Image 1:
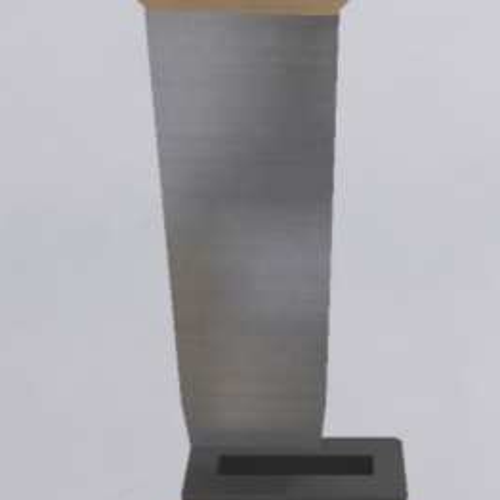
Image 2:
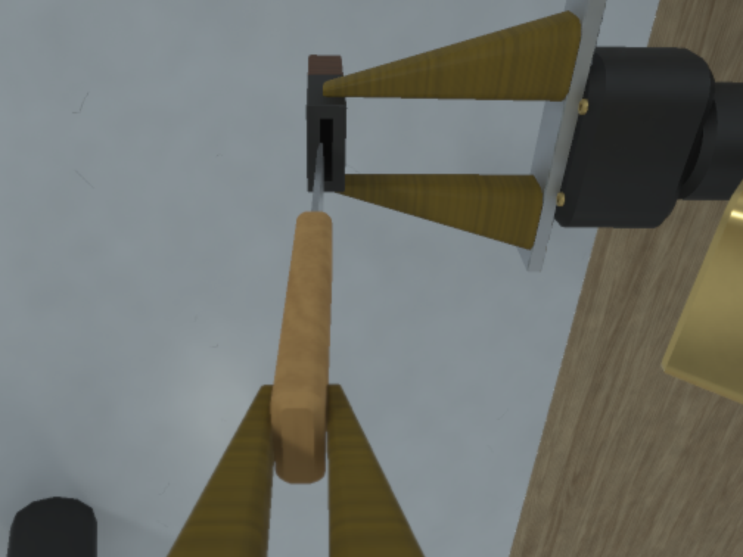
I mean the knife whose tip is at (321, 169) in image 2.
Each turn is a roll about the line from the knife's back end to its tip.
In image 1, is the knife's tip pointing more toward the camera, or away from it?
Away

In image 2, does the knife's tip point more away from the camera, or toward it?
Away

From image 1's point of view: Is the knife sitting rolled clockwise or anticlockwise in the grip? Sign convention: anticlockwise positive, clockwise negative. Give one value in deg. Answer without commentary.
0
